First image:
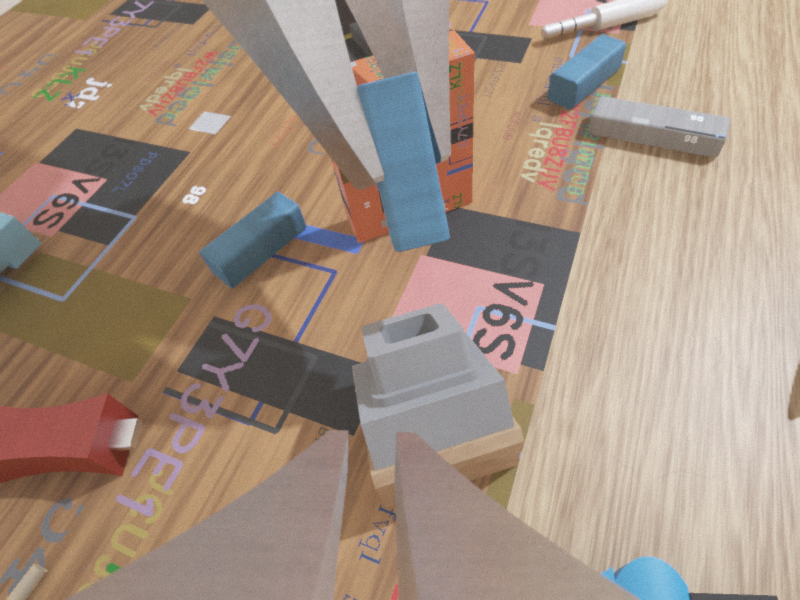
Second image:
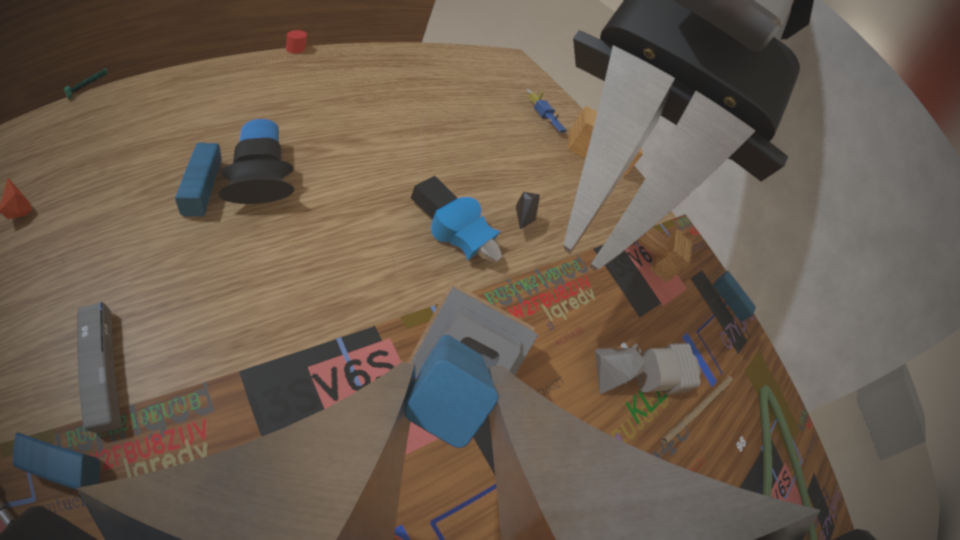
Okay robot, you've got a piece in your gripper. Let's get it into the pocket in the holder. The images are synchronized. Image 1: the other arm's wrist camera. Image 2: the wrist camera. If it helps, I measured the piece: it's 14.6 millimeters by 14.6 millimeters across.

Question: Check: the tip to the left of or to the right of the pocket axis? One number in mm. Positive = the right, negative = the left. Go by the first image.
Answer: +8.9
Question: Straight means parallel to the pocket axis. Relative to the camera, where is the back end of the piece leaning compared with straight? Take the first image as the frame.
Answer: Toward the camera
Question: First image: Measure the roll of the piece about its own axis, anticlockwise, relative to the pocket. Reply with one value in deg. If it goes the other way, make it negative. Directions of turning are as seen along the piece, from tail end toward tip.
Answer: -4
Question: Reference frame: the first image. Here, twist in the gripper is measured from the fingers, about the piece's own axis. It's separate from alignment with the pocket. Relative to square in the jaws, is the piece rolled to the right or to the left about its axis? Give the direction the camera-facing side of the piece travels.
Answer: Left
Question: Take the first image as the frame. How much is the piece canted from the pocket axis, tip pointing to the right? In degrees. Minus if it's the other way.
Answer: -1
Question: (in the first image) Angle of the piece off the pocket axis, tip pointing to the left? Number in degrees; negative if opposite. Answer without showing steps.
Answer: +1
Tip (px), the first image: (419, 240)
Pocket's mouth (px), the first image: (408, 327)
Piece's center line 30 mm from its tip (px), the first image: (394, 123)
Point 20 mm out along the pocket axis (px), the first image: (390, 259)
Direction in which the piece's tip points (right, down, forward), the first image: [0.22, 0.91, 0.34]
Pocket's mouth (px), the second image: (472, 362)
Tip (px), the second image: (451, 365)
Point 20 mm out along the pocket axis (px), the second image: (475, 378)
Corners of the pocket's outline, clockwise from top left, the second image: (464, 334), (502, 354), (481, 390), (443, 371)
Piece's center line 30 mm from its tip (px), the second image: (451, 392)
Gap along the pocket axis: 23.1 mm
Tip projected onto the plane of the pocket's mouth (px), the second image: (452, 348)
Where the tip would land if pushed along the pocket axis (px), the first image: (439, 320)
